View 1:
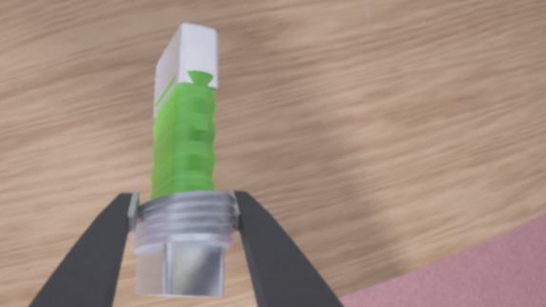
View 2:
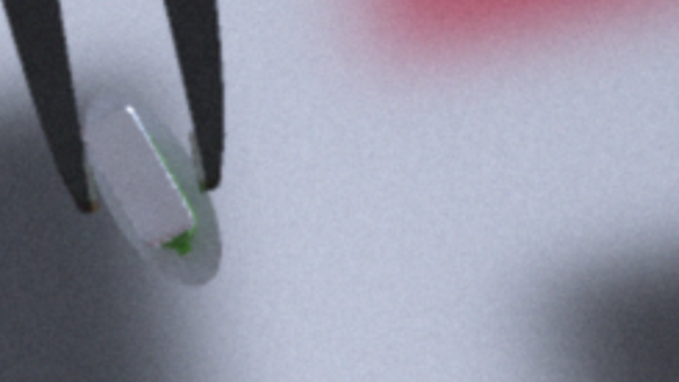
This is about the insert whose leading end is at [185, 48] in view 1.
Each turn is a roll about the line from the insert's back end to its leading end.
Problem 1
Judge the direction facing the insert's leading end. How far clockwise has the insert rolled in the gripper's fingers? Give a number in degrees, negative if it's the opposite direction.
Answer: -19

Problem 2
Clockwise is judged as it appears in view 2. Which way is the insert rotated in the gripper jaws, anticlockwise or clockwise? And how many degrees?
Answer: anticlockwise, 19 degrees

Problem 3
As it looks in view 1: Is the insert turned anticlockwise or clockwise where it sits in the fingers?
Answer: clockwise

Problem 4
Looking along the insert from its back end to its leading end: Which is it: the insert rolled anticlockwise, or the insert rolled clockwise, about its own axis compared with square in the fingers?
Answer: clockwise
